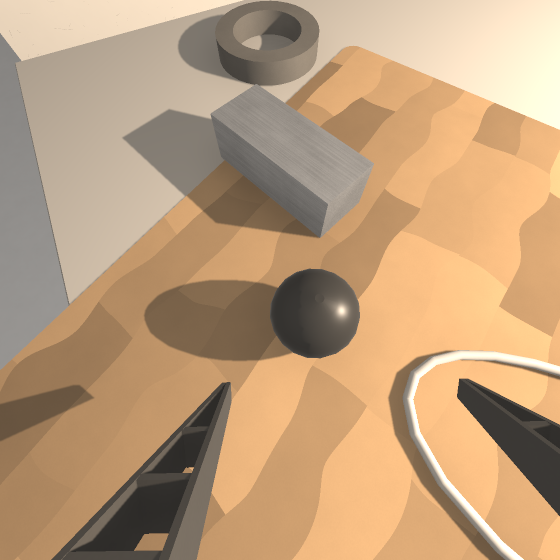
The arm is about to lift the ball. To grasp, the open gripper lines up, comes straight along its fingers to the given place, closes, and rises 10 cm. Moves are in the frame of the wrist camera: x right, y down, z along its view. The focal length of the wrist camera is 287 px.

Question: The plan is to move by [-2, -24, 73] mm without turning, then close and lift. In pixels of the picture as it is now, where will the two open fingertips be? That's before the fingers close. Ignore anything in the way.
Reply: [247, 308] and [382, 306]

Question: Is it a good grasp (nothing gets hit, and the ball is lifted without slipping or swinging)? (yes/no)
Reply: yes

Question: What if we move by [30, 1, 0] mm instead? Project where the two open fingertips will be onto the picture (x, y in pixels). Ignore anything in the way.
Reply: [311, 394] and [537, 391]

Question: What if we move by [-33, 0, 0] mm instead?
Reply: [143, 391] and [370, 387]

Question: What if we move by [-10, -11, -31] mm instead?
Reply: [174, 395] and [492, 389]
